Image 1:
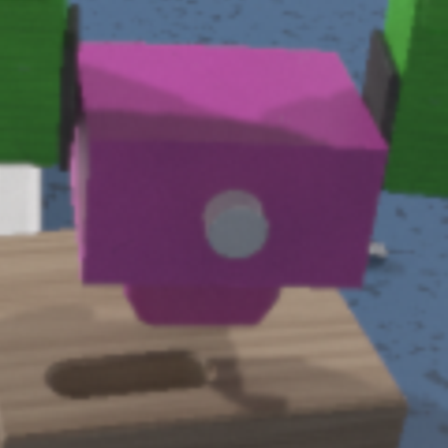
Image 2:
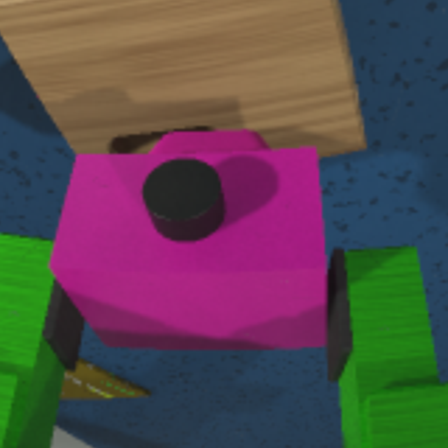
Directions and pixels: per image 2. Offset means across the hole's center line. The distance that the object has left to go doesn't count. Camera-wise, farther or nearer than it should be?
Nearer
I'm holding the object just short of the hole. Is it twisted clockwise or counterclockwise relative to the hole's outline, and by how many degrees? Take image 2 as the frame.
Clockwise, 8.8 degrees.
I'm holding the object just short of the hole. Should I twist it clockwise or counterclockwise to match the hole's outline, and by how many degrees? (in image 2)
Counterclockwise, 8.8 degrees.
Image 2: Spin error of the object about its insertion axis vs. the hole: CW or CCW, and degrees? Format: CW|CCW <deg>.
CW 8.8
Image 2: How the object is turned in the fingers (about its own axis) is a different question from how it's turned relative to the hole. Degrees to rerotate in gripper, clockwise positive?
+5.7°
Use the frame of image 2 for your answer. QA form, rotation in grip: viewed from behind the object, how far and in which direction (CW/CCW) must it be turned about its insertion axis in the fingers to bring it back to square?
5.7° CW
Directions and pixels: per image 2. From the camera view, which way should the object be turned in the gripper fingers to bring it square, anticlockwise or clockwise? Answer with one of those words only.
clockwise
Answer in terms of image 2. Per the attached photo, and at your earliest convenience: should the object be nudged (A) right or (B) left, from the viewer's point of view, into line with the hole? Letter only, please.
B
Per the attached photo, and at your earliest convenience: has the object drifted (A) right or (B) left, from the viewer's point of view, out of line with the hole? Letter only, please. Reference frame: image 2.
A
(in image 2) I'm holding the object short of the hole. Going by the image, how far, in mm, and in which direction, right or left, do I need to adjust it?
10.1 mm, left
